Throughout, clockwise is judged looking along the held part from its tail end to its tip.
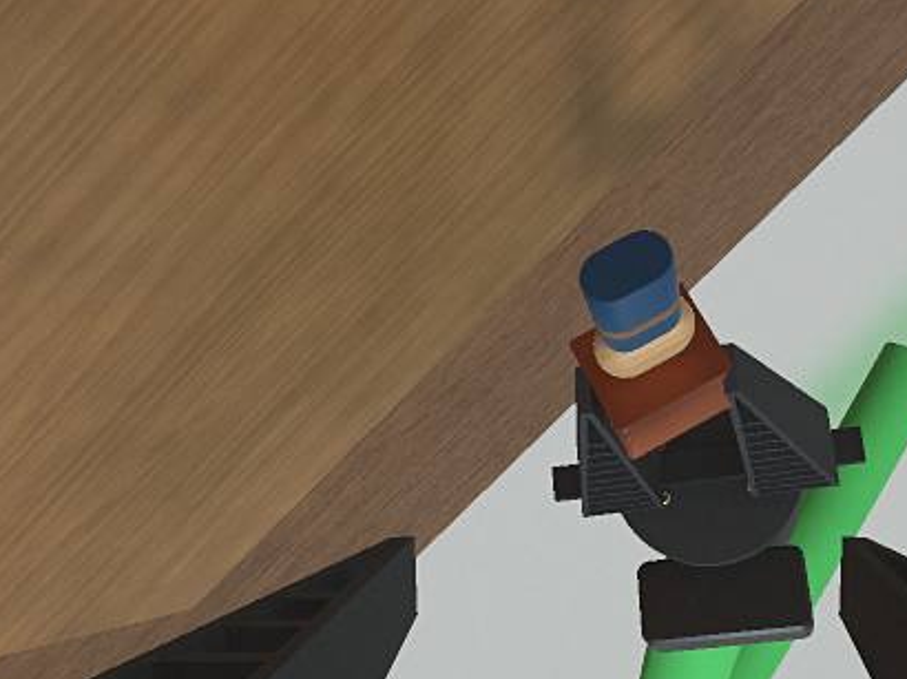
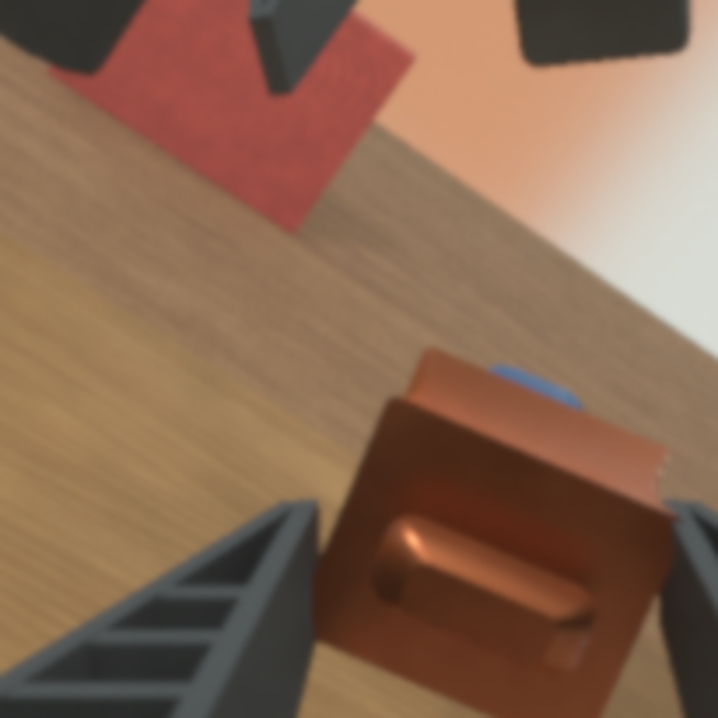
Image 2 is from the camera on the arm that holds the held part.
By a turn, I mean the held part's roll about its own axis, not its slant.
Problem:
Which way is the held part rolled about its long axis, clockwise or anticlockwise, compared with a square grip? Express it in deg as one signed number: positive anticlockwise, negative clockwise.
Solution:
-23
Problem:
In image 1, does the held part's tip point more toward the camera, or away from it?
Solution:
Toward
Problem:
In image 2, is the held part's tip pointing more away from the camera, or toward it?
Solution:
Away
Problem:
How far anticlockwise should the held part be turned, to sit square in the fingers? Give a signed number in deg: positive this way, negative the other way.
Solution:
+23
